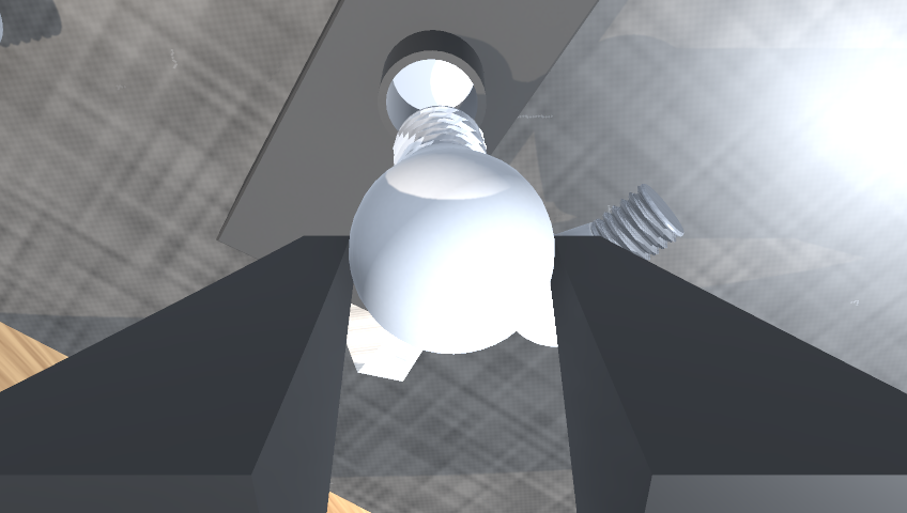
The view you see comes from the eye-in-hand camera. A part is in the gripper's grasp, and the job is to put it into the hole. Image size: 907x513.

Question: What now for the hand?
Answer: Swing the part's tail end 3.7° to the left, pivoting on its leading end. Move the part 0.17 cm to the left and 0.47 cm nearer to the camera. Then push it straight in.
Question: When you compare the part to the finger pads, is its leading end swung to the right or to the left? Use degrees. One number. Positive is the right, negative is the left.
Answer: -3.7
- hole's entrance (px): (431, 103)
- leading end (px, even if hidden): (439, 146)
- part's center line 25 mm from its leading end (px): (447, 213)
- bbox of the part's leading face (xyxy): [397, 107, 480, 182]
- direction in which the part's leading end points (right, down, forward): [-0.07, -0.54, 0.84]
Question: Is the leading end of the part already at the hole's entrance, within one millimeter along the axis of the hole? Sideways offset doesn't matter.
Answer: no
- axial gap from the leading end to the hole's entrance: 0.85 cm
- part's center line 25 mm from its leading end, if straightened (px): (436, 213)
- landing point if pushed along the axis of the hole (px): (439, 127)
